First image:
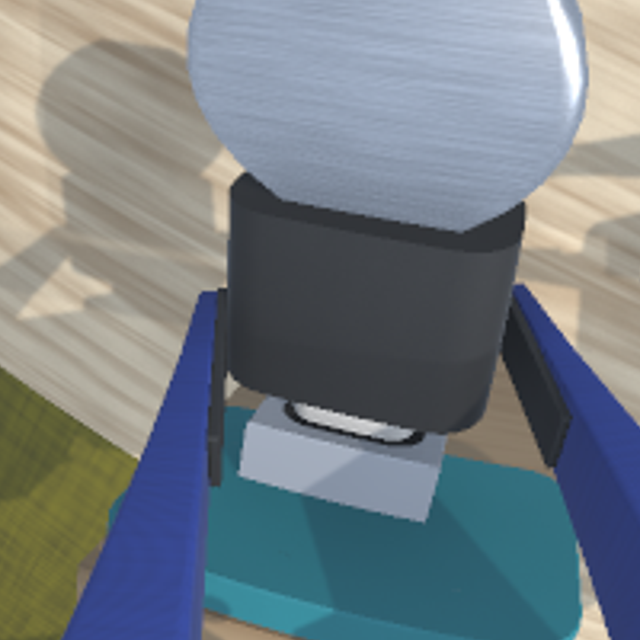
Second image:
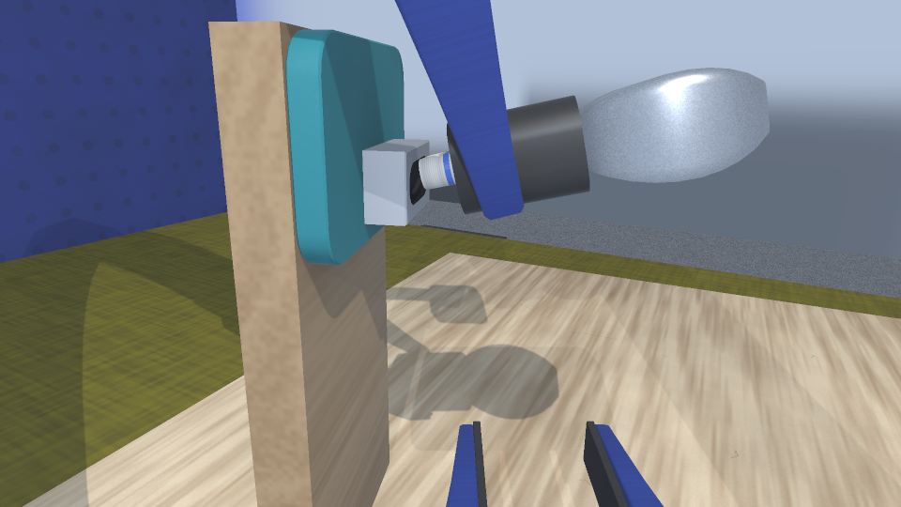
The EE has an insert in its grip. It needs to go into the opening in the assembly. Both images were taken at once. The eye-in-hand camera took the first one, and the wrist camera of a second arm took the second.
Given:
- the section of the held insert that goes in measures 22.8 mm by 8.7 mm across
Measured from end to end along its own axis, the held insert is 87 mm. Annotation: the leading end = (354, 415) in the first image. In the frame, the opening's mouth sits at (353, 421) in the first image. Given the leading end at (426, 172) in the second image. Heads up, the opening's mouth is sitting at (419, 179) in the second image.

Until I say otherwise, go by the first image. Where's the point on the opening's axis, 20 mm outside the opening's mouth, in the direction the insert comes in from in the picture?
(373, 321)
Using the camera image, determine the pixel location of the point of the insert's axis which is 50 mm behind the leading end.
(383, 153)
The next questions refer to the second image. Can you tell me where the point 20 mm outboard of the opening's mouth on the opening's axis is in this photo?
(487, 182)
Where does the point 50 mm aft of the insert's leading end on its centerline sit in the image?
(602, 136)
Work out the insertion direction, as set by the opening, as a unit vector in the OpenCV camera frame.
[-0.99, -0.06, 0.14]
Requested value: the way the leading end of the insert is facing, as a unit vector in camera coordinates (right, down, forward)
[-0.97, 0.17, 0.17]
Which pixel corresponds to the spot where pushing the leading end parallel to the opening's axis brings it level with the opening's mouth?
(419, 171)
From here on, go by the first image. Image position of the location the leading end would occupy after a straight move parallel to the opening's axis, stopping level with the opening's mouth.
(352, 426)
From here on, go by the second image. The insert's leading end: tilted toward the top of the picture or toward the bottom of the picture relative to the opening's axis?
Down
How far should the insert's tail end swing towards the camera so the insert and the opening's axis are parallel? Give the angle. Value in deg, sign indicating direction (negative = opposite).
-0.2
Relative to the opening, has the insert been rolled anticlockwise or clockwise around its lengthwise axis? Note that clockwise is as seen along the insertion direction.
Clockwise
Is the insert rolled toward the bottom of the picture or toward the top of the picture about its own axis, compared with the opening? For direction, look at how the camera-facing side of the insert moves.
Up
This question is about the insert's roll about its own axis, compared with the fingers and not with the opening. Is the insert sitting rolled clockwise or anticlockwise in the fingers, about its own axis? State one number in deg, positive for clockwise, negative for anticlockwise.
+22.2
